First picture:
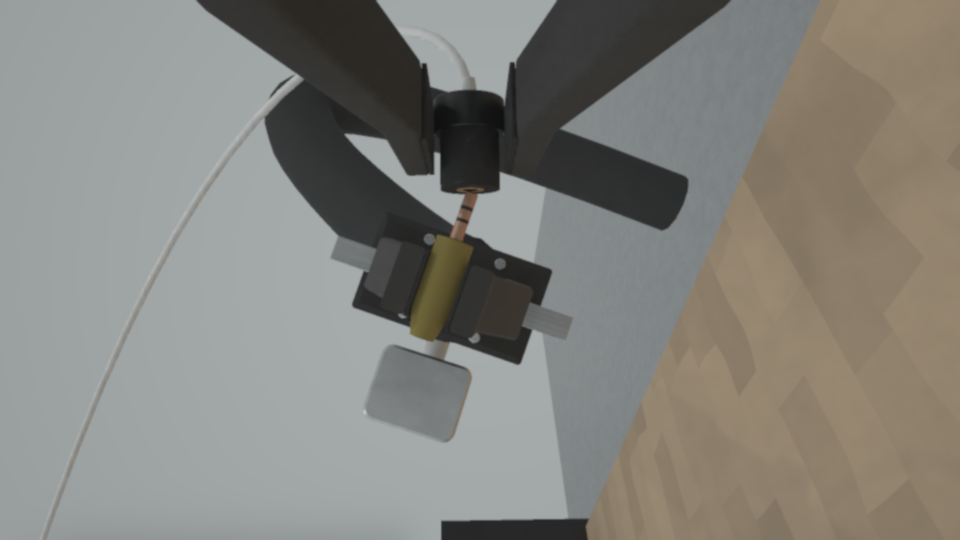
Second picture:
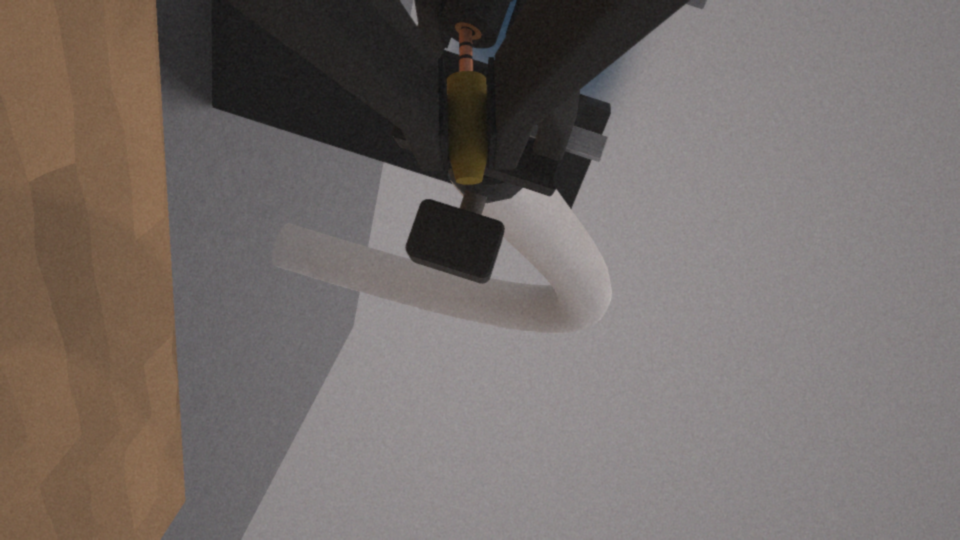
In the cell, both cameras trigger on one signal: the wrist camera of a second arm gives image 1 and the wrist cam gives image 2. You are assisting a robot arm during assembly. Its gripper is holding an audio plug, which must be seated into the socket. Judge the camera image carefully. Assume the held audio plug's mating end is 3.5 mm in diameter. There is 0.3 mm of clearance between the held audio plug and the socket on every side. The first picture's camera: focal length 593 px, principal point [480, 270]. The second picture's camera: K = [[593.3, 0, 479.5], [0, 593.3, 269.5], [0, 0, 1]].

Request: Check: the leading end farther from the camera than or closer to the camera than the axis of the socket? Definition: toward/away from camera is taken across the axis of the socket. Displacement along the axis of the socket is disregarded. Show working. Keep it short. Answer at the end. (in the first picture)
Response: The first picture: leading end at [472, 192], socket at [470, 189]
The second picture: leading end at [465, 30], socket at [468, 31]
Let g be the gap along the axis, d the offset away from the first picture's camera, and s the offset to the right in the first picture
s ≈ 0.6 mm
In the first picture it looks 0.7 mm out along the axis: 0.99 g + 0.16 d = 0.7
In the second picture it looks 0.1 mm out along the axis: 0.88 g - 0.46 d + 0.09 s = 0.1
Solving: g = 0.6 mm, d = 1.0 mm
Answer: farther

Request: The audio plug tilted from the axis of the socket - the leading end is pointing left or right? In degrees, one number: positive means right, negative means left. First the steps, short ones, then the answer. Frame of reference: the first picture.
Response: Leading end at [472, 192]
30 mm back along its center line: [435, 297]
If it were straight, that would be at [474, 303]
The difference has a component of 38.6 px left
At about 3.74 px/mm, that's 38.6 / 3.74 = 10.3 mm
Its tail end leans asin(10.3 / 30) = 20° that way, so its leading end points right
Answer: +20

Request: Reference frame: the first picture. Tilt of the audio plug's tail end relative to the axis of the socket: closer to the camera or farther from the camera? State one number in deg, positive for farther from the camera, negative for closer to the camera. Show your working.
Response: If it were straight, the audio plug would be seen about 81° from end-on
It's seen about 81° from end-on
Its tail end leans 81 - 81 = 0°
Answer: 0
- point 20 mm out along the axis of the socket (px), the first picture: [471, 264]
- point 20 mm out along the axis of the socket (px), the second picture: [443, 98]
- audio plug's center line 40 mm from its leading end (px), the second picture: [468, 176]
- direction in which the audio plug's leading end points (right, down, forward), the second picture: [-0.03, -0.99, 0.14]
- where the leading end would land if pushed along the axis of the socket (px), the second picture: [465, 28]
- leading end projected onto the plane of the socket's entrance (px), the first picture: [472, 190]

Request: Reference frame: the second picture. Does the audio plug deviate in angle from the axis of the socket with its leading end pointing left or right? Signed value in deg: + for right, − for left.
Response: -20

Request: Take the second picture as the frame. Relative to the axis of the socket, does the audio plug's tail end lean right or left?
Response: right
